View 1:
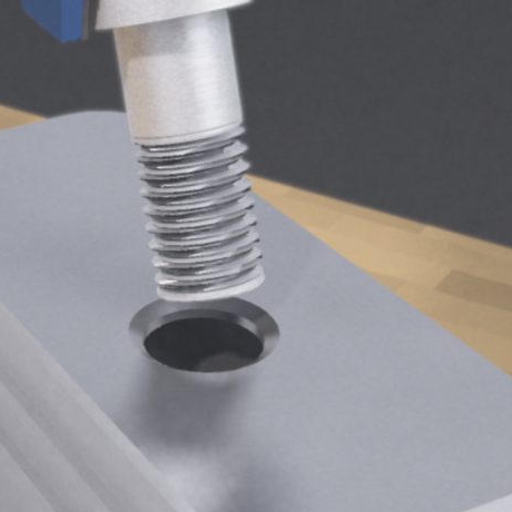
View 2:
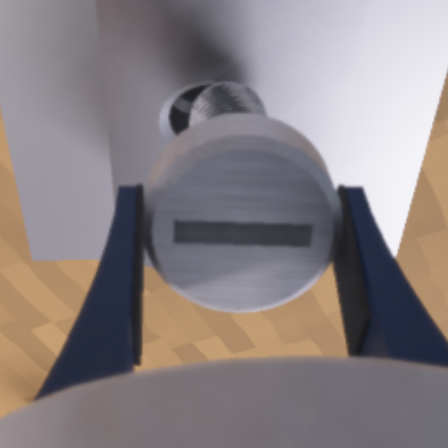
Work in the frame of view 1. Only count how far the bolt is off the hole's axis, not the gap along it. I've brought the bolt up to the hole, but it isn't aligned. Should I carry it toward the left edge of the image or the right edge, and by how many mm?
The left edge, 0.8 mm
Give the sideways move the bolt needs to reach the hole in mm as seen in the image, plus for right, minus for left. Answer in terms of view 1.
-0.8 mm
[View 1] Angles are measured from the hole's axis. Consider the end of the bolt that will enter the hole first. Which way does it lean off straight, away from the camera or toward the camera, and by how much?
Toward the camera, 15.4°
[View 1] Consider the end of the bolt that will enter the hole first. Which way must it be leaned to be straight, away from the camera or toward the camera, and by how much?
Away from the camera, 15.4°
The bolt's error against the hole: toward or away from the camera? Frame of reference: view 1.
Away
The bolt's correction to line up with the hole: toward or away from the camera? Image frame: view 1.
Toward
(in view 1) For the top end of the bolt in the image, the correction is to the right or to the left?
right
